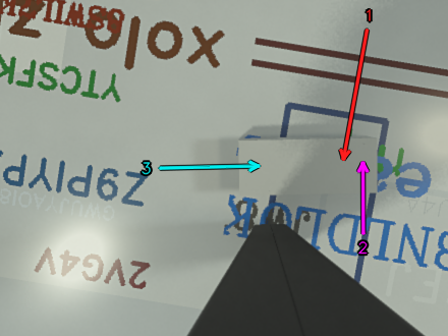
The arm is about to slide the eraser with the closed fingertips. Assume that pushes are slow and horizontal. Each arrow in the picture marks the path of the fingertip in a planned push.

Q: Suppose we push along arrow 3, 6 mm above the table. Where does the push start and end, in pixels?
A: From (160, 168) to (258, 165)

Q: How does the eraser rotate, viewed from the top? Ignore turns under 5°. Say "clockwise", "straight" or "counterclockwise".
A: straight
